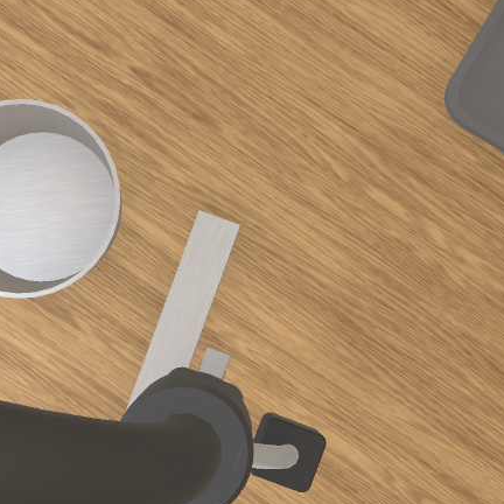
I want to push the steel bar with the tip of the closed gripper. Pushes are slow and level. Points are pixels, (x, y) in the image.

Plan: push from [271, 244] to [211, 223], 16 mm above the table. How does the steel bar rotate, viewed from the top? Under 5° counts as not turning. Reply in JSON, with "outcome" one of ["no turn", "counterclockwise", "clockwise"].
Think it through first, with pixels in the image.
In the image, it goes mostly left.
The center of mass is at [182, 322].
The push's line passes above the center of mass.
Pushing left, above the center of mass, turns it counterclockwise.
Answer: {"outcome": "counterclockwise"}
